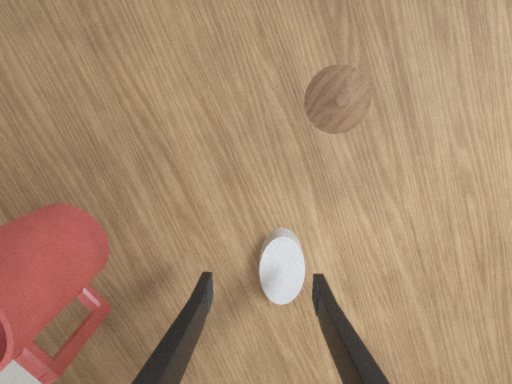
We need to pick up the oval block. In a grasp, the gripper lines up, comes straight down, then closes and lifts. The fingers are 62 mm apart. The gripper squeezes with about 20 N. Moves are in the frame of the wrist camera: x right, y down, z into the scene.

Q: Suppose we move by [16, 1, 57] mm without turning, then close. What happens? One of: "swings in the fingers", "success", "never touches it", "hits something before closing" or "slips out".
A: success
